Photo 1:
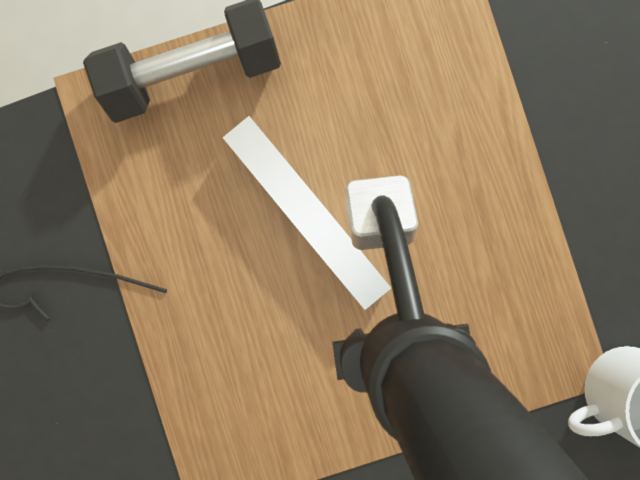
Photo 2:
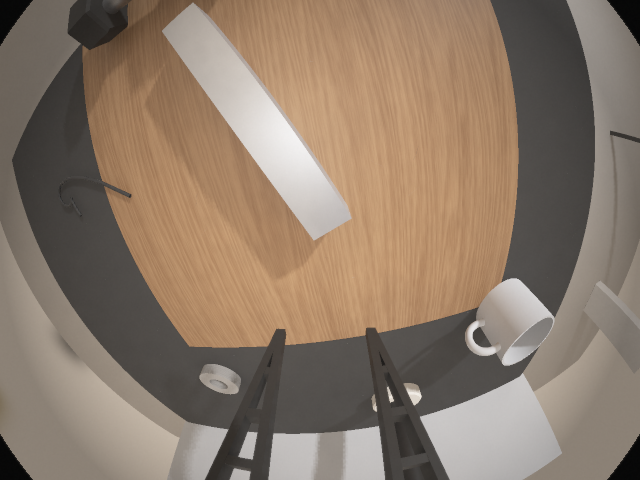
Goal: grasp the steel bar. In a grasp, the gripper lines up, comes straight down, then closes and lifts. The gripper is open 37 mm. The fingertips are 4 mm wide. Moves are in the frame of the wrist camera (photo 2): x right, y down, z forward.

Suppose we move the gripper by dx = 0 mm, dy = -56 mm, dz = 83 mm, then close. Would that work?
No

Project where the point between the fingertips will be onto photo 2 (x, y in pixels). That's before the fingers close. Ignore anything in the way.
(323, 222)

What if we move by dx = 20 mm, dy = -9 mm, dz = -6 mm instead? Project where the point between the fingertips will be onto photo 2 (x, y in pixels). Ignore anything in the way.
(373, 316)

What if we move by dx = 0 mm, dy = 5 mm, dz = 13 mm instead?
(325, 331)

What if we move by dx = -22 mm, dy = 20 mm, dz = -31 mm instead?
(267, 407)

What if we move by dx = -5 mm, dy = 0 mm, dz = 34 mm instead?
(315, 310)
